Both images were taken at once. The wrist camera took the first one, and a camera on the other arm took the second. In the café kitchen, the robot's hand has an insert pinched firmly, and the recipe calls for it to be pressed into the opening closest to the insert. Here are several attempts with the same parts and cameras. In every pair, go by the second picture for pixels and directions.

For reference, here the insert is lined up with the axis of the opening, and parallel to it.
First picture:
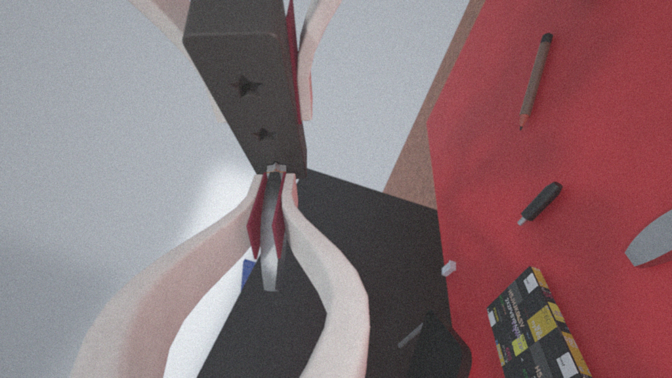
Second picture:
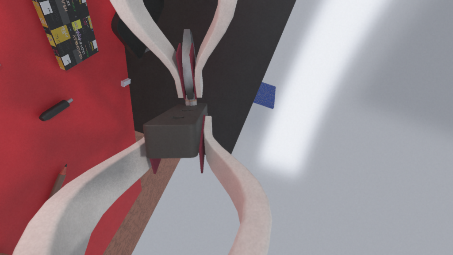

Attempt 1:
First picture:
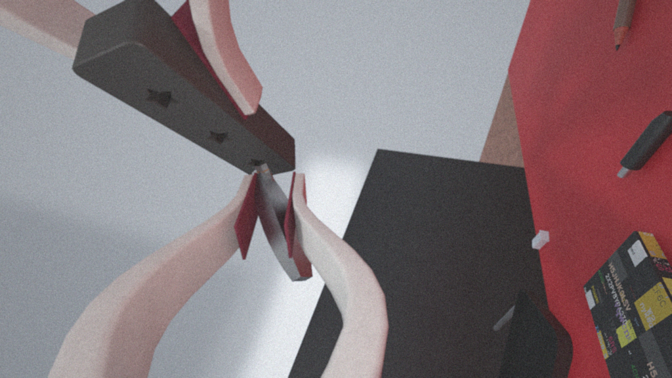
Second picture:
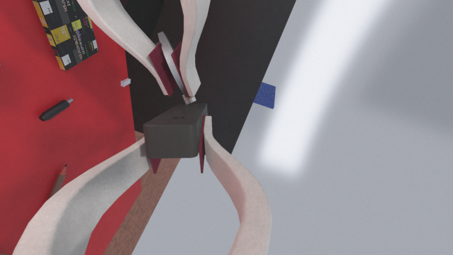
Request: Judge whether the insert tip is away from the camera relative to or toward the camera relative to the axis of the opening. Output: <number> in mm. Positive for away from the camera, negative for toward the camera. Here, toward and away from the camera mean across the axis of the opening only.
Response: 1.8
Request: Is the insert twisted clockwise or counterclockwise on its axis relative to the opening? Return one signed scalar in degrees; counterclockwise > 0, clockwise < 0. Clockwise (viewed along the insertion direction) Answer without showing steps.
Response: 4.3
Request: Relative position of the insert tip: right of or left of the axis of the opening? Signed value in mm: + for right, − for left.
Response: 0.1
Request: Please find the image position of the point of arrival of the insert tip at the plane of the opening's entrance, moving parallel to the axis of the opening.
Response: [191, 105]
